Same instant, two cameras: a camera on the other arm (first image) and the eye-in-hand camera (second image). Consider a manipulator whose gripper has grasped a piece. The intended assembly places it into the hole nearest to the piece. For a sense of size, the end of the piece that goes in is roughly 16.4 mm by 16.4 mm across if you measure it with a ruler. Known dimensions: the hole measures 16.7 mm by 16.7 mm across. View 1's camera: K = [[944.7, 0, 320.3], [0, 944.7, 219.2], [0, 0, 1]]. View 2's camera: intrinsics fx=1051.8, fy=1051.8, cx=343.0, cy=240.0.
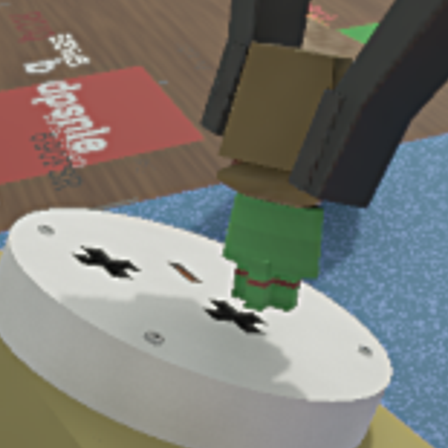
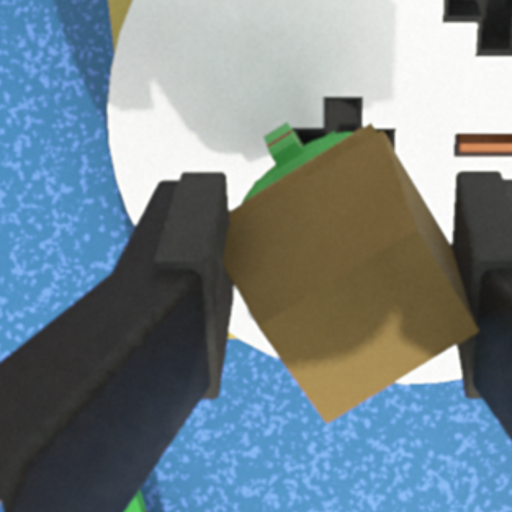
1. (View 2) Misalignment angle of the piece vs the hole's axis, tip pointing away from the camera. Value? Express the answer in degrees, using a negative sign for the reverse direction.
10

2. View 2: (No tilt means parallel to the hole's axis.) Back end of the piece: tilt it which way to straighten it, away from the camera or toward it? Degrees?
Away from the camera, 10°

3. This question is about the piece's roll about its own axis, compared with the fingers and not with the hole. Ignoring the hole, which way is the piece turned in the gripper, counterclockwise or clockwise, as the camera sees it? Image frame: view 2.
It's turned counterclockwise in the gripper.

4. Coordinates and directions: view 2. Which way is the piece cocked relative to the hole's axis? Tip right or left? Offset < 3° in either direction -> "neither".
Left

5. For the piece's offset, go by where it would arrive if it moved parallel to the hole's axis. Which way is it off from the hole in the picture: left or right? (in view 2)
Left

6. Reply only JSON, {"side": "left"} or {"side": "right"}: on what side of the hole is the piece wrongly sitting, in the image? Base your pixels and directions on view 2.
{"side": "left"}

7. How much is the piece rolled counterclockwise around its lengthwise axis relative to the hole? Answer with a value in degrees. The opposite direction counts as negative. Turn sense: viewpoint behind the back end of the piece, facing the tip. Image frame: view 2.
30

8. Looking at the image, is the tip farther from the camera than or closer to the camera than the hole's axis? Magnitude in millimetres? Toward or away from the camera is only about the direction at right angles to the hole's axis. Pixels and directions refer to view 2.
Farther, 0.6 mm

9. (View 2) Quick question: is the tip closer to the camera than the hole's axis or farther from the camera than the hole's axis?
Farther
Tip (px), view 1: (263, 303)
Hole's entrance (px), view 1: (235, 316)
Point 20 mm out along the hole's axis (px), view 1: (263, 247)
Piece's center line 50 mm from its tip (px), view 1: (293, 109)
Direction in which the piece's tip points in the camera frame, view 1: [-0.16, 0.97, 0.20]
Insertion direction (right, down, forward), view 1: [-0.38, 0.90, 0.20]
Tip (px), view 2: (300, 167)
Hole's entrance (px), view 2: (343, 145)
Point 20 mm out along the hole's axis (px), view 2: (343, 199)
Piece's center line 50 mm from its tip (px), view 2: (349, 280)
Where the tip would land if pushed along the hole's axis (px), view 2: (301, 147)
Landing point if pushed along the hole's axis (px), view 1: (252, 330)

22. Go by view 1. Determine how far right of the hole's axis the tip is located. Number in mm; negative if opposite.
5.4

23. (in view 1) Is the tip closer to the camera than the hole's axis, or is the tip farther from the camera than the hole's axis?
Closer

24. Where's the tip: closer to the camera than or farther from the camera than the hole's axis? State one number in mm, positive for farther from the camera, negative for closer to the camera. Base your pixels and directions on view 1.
-5.0

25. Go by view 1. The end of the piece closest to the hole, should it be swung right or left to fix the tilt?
It should be swung left.
